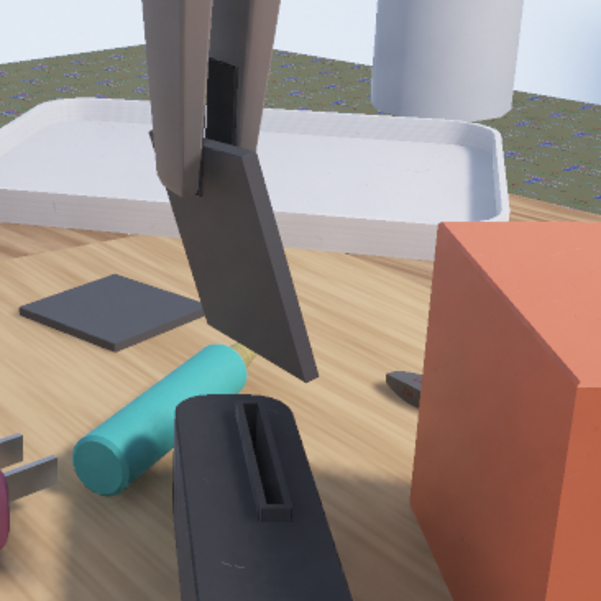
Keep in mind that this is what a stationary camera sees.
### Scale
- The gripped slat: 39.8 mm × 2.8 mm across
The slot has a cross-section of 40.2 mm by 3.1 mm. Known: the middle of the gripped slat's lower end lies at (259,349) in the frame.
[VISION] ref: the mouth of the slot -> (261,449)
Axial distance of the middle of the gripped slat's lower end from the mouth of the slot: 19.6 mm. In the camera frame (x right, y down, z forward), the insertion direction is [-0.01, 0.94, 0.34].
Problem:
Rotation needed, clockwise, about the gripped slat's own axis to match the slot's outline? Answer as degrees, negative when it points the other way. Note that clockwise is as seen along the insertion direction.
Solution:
21.3
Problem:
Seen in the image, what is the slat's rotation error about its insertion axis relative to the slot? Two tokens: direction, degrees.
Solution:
anticlockwise 21.3
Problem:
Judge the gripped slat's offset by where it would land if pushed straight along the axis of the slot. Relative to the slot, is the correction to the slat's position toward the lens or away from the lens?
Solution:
Toward the lens
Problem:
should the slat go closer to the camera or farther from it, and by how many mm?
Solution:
closer to the camera, 2.4 mm
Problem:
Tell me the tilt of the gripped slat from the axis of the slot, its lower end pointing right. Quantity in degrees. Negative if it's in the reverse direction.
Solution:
17.5
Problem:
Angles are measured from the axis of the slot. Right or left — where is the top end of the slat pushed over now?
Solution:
It is pushed over to the left.
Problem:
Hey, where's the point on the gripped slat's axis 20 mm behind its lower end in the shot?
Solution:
(230,252)
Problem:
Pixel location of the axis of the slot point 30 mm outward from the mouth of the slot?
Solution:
(269,302)
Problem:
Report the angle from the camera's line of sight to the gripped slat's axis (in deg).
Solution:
65.7
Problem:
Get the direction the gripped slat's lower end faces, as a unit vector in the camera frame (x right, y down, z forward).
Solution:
[0.30, 0.90, 0.32]
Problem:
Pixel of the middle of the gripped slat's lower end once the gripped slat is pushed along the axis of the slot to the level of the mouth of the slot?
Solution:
(254,443)
